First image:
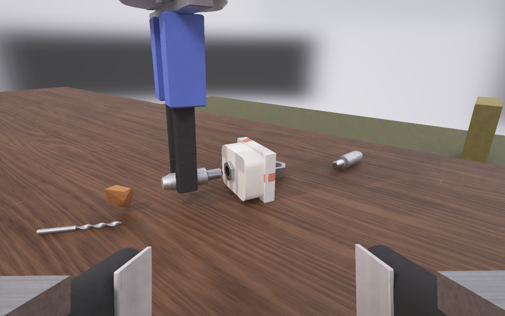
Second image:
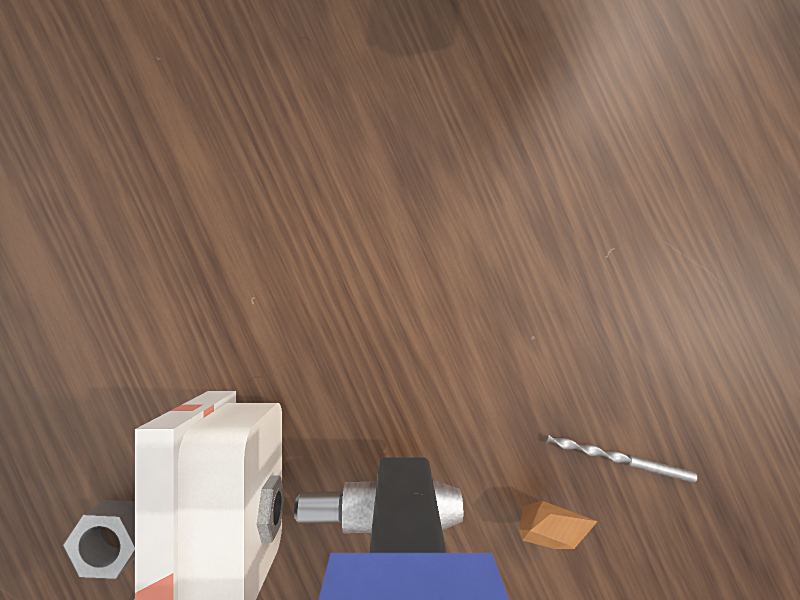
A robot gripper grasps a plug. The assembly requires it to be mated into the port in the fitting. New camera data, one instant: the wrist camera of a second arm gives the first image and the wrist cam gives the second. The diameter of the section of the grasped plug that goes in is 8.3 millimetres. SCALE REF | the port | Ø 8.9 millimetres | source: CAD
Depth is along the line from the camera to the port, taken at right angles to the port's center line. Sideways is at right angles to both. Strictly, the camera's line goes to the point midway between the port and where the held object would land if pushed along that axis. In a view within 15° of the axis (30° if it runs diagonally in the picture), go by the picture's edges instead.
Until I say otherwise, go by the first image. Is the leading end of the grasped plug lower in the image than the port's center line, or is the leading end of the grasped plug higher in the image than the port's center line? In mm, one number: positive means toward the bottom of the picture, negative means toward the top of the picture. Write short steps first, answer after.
Leading end at (221, 172), port at (227, 171)
Gap along the axis ≈ 5.3 mm
Pushed straight in, it lands at (227, 171)
Its miss has a component of 0.6 px toward the bottom of the picture
Scale that way ≈ 1.2 px/mm
Offset = 0.6 / 1.2 = 0.5 mm
Answer: 0.5
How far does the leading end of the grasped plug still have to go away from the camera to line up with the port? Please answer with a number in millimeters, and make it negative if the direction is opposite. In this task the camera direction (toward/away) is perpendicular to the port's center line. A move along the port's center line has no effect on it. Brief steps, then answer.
The first image: leading end at (221, 172), port at (227, 171)
The second image: leading end at (296, 507), port at (277, 507)
Let g be the gap along the axis, d the offset away from the first image's camera, and s the offset downward in the first image
s ≈ 0.5 mm
In the first image it looks 5.2 mm out along the axis: 0.93 g + 0.36 d = 5.2
In the second image it looks 0.0 mm across the axis (down is positive): 0.63 d - 0.77 s = 0.0
Solving: g = 5.4 mm, d = 0.6 mm
Answer: -0.6
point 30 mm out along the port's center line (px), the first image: (192, 177)
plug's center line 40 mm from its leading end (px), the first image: (172, 181)
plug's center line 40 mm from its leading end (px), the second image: (433, 505)
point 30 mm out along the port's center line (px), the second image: (381, 507)
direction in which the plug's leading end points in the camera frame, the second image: [-1.00, 0.01, -0.01]
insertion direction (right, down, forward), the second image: [-1.00, 0.00, -0.02]
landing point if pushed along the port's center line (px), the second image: (278, 507)
